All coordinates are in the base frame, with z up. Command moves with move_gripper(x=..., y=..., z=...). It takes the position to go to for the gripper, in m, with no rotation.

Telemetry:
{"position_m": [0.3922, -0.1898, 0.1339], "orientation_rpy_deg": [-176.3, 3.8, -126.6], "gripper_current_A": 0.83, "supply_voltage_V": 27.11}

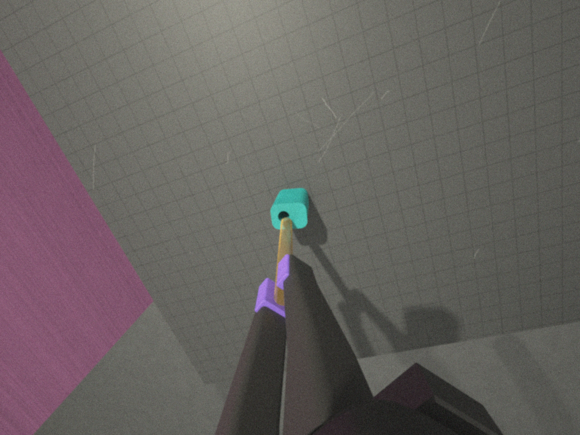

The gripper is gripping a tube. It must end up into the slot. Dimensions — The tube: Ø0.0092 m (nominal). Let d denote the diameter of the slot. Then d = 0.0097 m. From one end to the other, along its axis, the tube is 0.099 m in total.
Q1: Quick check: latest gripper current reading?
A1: 0.83 A

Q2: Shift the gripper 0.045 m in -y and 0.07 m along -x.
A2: move_gripper(x=0.3222, y=-0.2348, z=0.1339)
